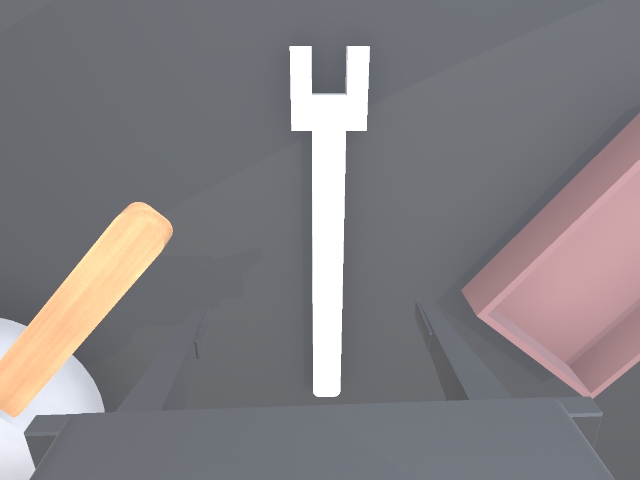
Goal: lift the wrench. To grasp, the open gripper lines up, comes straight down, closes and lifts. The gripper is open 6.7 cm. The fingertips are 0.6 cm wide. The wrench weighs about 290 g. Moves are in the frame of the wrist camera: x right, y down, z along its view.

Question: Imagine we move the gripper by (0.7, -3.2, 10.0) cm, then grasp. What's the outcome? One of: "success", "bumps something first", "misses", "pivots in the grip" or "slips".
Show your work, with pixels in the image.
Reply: Open fingertips: (265, 226) and (390, 223)
Their height above the table: 0.6 cm
Way in: clear.
The fingers overlap it by 0.4 cm from their tips.
Width at the pads: 1.6 cm
Once gripped, the pads press on it head-on.
Weight: about 290 g
Center of mass: (327, 227), 0.2 cm horizontally from the middle of where it's gripped
The pads can hold that.
Answer: success
